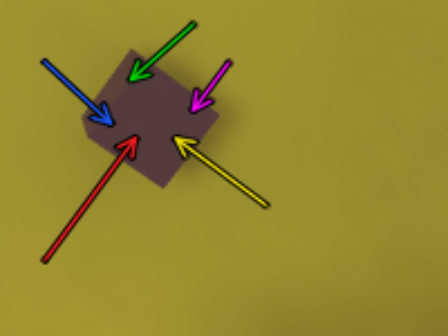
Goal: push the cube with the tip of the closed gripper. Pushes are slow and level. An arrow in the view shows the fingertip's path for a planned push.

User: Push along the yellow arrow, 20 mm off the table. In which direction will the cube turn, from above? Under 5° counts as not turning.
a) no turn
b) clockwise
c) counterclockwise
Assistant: a
